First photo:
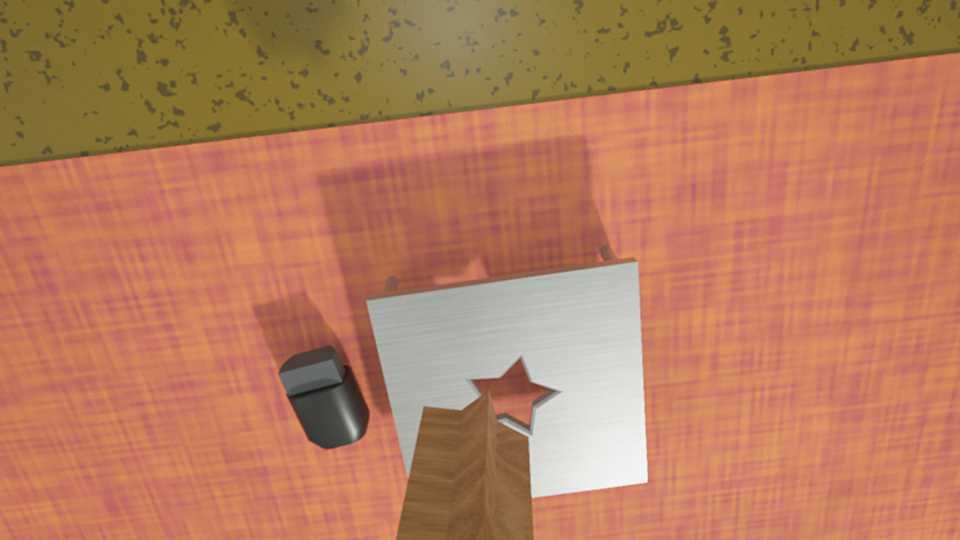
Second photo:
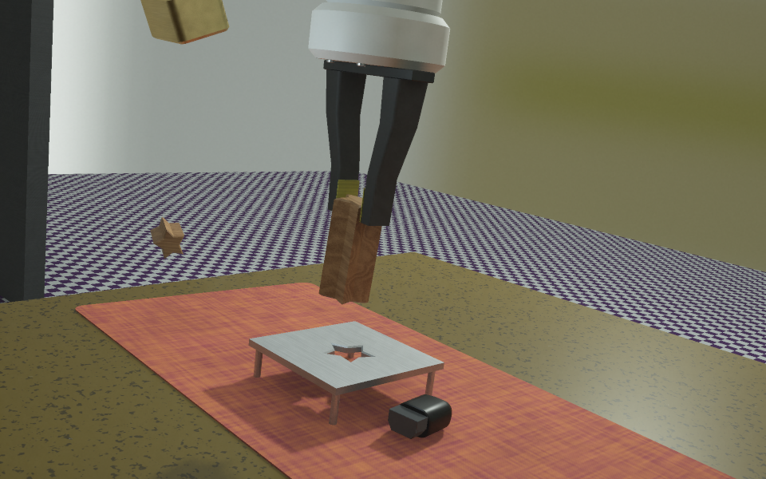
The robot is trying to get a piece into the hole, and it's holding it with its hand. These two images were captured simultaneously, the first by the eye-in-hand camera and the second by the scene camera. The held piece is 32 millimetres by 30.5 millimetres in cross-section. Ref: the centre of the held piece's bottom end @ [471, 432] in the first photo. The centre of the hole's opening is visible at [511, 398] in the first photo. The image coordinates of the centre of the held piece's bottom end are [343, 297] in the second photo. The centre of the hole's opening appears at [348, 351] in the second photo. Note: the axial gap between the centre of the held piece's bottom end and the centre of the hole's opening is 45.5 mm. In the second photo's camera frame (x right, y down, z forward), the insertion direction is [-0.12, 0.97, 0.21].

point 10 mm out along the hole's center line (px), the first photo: [513, 414]
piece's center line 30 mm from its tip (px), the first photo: [464, 510]
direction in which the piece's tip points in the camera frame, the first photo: [0.04, -0.40, 0.92]
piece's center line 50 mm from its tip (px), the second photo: [356, 222]
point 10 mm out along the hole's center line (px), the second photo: [350, 338]
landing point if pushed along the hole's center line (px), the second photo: [336, 363]
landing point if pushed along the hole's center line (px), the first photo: [468, 353]
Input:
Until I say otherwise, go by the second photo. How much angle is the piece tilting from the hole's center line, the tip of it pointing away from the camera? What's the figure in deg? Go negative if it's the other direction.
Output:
3
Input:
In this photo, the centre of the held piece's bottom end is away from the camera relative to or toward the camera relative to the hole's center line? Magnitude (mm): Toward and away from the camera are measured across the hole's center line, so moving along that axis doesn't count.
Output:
toward, 24 mm
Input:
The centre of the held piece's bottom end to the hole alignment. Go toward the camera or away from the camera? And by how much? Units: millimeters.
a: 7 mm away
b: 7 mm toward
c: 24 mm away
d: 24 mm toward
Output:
c
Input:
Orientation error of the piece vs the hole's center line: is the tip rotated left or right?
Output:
left
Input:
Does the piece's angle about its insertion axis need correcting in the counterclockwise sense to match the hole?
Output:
Yes.
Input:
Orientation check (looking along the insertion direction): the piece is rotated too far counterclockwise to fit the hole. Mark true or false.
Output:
False
